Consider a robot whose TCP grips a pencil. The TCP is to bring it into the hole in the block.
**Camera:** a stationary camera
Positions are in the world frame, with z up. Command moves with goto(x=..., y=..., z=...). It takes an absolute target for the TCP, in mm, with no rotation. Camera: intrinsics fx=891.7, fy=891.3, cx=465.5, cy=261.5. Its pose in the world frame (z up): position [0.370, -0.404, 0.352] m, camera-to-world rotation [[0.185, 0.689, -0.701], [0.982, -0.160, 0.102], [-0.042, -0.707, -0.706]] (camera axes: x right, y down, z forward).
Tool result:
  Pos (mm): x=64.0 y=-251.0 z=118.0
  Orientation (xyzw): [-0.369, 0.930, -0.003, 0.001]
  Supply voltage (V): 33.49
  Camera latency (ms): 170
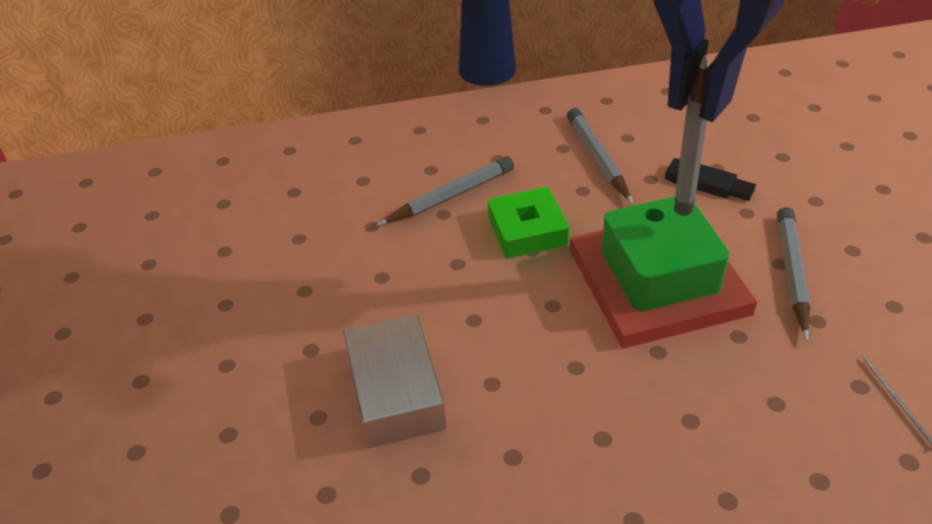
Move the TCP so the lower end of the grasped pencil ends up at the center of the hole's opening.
goto(x=50.4, y=-259.9, z=104.6)
